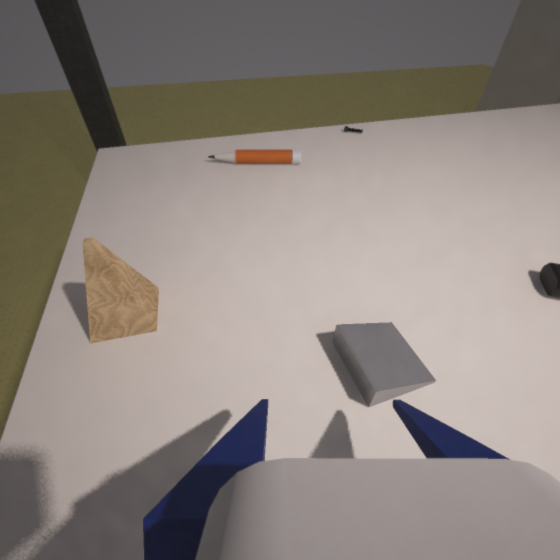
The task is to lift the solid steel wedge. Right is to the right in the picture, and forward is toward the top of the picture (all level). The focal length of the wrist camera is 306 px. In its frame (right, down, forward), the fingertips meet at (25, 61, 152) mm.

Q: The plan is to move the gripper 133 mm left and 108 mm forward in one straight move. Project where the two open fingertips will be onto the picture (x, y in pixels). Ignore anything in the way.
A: (94, 259) and (177, 260)

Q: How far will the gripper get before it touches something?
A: About 124 mm

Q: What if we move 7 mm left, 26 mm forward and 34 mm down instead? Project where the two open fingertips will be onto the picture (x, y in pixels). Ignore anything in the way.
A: (260, 384) and (357, 385)

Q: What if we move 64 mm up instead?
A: (264, 323) and (440, 323)

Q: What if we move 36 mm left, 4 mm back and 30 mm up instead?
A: (180, 381) and (328, 382)

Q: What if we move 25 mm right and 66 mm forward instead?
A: (309, 302) and (404, 302)

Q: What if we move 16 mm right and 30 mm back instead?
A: (304, 471) and (448, 472)

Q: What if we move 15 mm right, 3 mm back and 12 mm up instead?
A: (298, 398) and (432, 398)

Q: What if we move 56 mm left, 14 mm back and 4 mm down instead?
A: (149, 433) and (280, 434)

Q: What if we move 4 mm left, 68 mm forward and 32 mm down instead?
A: (266, 329) and (351, 330)
